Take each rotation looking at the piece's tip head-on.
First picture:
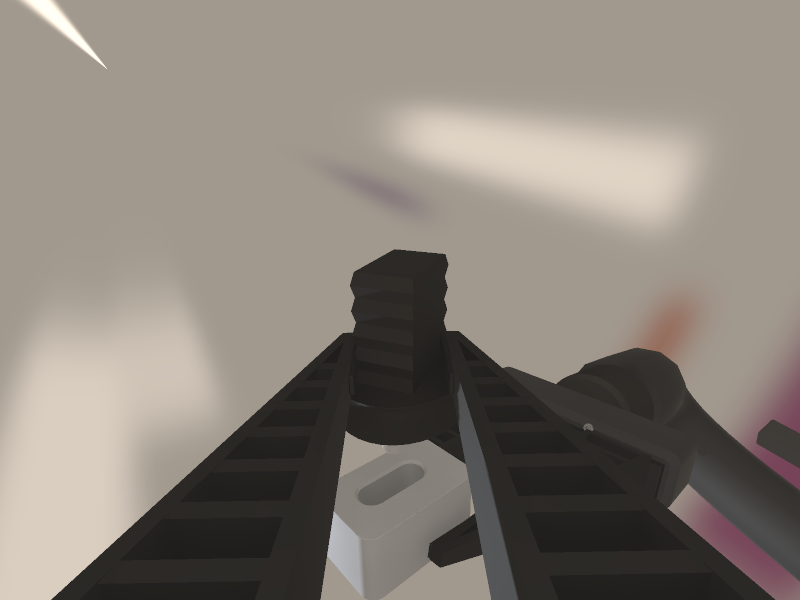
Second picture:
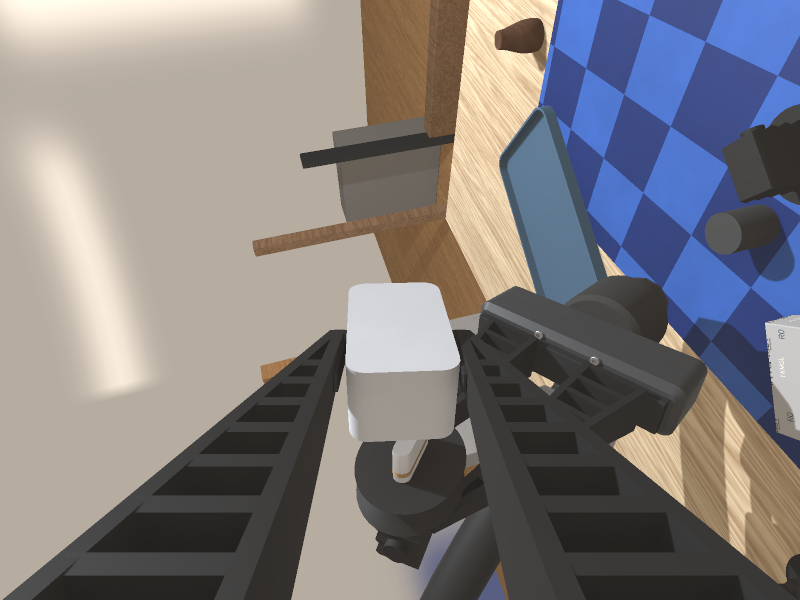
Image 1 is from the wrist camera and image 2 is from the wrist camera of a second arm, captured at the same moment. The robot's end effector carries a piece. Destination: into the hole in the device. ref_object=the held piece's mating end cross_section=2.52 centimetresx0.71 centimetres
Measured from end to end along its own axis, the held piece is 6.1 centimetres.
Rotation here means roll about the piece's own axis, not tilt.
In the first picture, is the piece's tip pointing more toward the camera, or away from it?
away
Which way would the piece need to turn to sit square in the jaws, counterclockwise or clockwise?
clockwise
